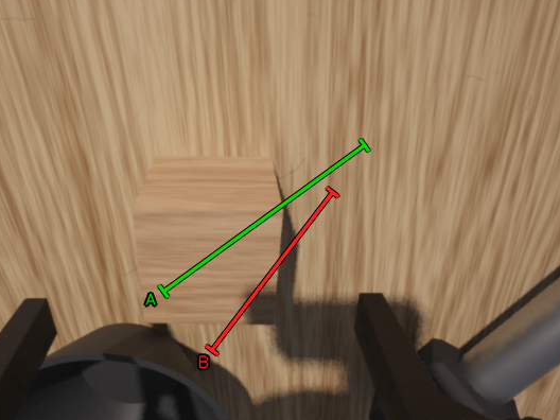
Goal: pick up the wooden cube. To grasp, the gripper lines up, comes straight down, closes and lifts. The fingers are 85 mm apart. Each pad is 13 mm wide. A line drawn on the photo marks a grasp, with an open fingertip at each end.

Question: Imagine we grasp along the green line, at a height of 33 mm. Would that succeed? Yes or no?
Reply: No
